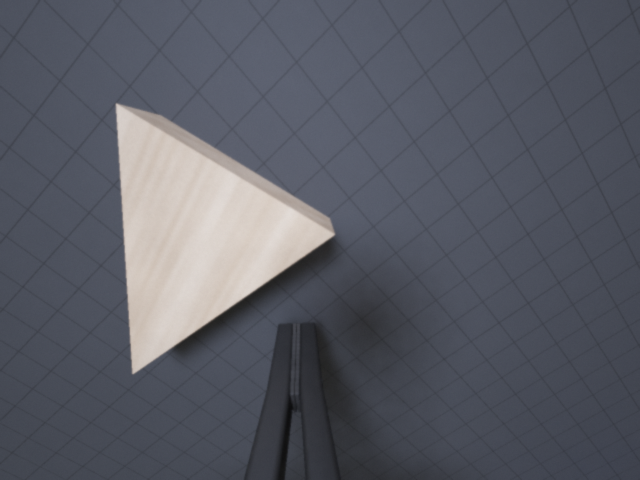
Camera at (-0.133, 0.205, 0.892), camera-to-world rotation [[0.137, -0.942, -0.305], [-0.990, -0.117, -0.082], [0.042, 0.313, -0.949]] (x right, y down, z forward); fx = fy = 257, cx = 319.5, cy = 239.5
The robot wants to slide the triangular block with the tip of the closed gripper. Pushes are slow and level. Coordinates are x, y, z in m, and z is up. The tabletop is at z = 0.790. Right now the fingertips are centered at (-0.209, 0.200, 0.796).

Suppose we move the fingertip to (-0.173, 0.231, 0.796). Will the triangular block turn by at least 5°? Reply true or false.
false
